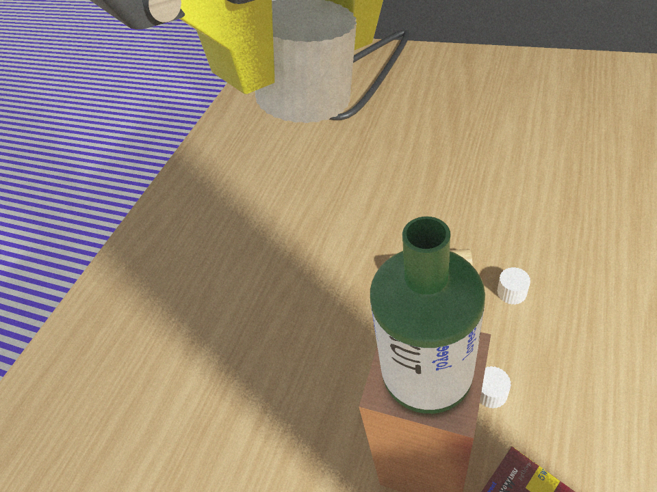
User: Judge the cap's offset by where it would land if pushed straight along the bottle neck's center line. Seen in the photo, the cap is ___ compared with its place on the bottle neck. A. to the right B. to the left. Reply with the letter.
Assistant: B
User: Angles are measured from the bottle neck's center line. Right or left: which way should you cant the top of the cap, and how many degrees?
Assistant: Left, 11 degrees
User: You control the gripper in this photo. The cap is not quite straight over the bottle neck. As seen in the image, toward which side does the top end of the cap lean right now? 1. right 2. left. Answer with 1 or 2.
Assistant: 1
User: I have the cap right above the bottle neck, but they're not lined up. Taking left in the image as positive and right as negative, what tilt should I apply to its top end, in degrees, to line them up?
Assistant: 11°
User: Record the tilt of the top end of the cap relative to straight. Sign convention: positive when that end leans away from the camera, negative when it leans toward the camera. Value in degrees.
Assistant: 4°
